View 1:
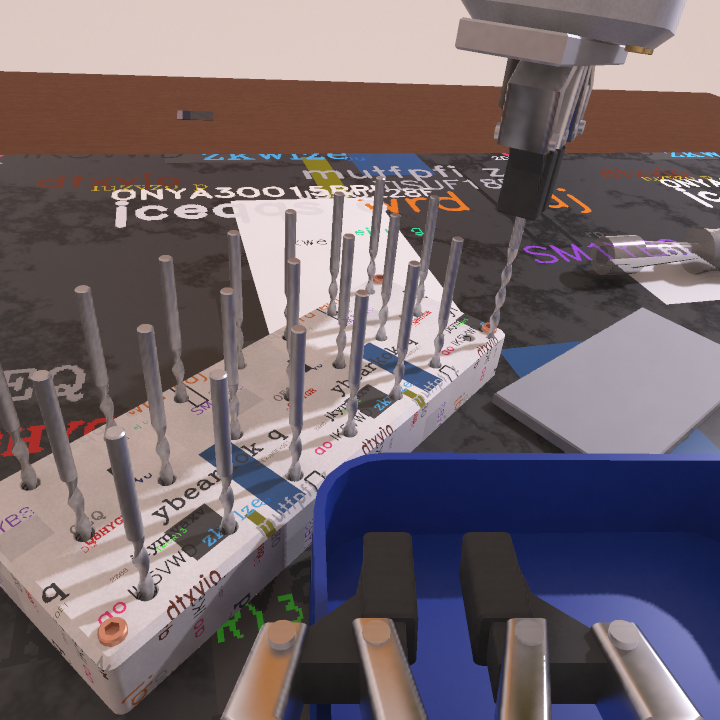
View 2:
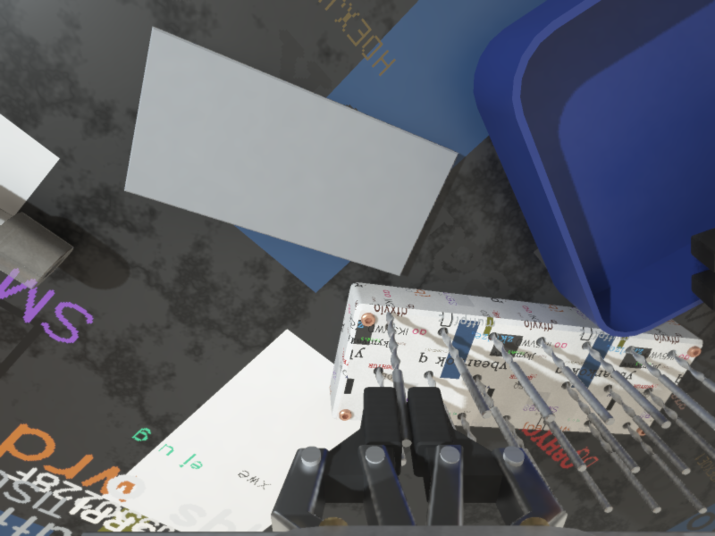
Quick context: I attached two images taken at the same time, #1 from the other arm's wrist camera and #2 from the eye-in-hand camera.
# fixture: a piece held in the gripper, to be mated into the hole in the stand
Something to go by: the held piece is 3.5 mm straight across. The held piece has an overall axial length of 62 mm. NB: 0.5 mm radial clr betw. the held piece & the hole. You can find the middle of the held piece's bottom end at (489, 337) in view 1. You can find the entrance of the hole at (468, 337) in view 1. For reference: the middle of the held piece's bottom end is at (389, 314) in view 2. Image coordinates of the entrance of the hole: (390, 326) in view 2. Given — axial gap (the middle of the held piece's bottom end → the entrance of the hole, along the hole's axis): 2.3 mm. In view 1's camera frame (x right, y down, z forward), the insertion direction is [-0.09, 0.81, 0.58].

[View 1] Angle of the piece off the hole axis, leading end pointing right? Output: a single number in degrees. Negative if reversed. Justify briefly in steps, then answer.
Leading end at (489, 337)
30 mm back along its center line: (510, 259)
If it were straight, that would be at (508, 263)
The difference has a component of 1.6 px right
At about 3.02 px/mm, that's 1.6 / 3.02 = 0.5 mm
Its rear end leans asin(0.5 / 30) = 1° that way, so its leading end points left
So: -1
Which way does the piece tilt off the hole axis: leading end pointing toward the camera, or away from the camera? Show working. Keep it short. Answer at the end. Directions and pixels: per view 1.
If it were straight, the piece would be seen about 58° from end-on
It's seen about 65° from end-on
Its rear end leans 65 - 58 = 7° away from the camera, so its leading end points toward the camera
So: Toward
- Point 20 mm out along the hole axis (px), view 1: (479, 290)
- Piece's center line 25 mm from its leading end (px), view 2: (394, 354)
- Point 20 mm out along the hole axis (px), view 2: (400, 357)
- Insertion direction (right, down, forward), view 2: [-0.12, -0.44, 0.89]
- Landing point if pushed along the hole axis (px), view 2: (388, 311)
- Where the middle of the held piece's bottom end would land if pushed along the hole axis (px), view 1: (488, 342)
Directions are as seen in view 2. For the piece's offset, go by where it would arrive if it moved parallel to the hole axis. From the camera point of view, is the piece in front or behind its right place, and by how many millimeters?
In front, 7.4 mm
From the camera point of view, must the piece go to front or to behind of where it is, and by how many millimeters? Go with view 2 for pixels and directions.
To behind, 7.4 mm
